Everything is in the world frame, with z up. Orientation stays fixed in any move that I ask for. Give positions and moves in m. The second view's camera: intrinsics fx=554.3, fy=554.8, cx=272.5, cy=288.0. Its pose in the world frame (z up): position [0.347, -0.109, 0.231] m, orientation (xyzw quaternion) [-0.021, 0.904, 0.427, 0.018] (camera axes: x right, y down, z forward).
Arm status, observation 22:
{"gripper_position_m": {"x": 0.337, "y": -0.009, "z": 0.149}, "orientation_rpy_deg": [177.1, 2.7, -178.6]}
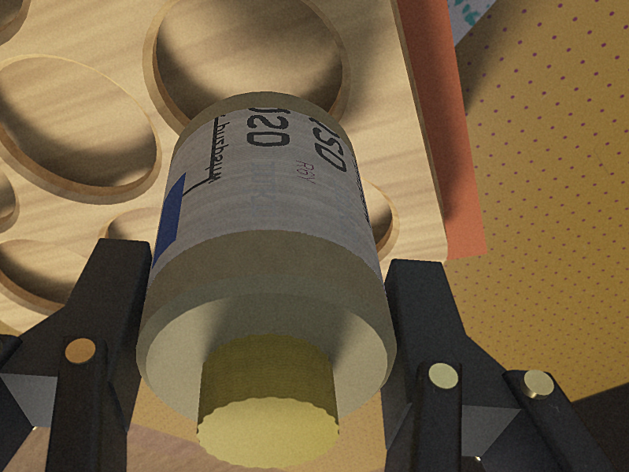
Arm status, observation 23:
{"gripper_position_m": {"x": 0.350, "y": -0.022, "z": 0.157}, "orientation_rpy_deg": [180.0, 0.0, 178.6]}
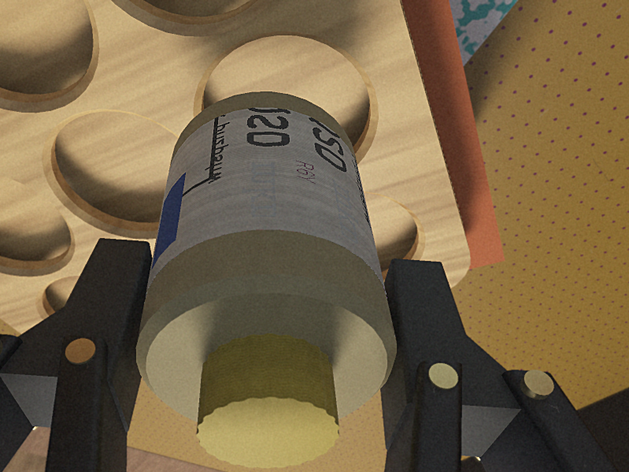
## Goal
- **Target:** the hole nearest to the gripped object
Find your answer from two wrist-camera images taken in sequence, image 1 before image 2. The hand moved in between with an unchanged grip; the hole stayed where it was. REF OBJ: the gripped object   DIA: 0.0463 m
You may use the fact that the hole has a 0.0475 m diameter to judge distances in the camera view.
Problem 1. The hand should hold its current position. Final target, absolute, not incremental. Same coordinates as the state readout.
{"x": 0.350, "y": -0.022, "z": 0.157}
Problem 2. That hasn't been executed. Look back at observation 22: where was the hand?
{"x": 0.337, "y": -0.009, "z": 0.149}
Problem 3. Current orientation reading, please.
[180.0, 0.0, 178.6]
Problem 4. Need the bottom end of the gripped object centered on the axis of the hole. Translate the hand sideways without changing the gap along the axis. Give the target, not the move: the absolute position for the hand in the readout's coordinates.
{"x": 0.345, "y": -0.022, "z": 0.157}
